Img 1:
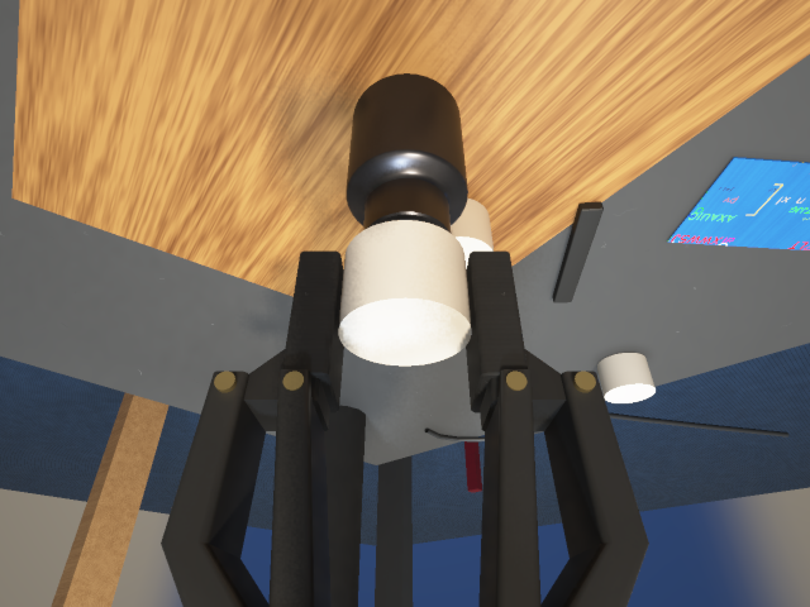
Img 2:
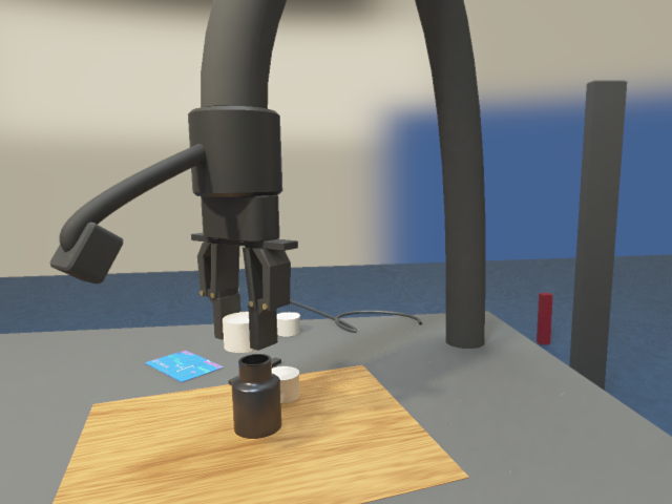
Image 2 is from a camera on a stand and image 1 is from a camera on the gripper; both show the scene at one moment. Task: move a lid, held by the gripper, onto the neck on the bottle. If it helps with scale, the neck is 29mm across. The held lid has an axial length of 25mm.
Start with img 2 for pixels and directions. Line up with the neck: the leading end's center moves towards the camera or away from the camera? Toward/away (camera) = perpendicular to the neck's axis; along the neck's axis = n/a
Away
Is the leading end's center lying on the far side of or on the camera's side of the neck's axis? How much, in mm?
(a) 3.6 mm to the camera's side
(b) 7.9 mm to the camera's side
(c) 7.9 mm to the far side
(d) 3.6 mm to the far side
b
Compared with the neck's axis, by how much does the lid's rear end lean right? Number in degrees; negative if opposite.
0
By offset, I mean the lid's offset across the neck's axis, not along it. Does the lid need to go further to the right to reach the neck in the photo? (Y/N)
Y
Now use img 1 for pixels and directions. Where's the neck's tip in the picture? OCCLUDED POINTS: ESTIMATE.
(407, 244)
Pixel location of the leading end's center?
(404, 261)
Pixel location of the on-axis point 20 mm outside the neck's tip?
(407, 294)
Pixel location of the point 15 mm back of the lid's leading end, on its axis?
(404, 304)
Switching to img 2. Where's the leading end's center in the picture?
(244, 345)
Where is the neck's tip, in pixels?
(255, 359)
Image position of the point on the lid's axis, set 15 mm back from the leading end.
(244, 328)
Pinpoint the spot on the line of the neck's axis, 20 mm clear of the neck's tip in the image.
(254, 337)
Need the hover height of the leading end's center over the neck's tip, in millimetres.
16.1
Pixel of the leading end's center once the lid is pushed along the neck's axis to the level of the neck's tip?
(245, 363)
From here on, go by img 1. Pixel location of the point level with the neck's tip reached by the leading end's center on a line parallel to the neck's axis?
(404, 220)
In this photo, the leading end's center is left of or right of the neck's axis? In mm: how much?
0.7 mm left
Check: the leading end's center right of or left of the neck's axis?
Left
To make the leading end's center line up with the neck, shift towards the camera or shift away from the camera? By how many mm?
11.3 mm away
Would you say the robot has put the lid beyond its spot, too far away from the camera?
No
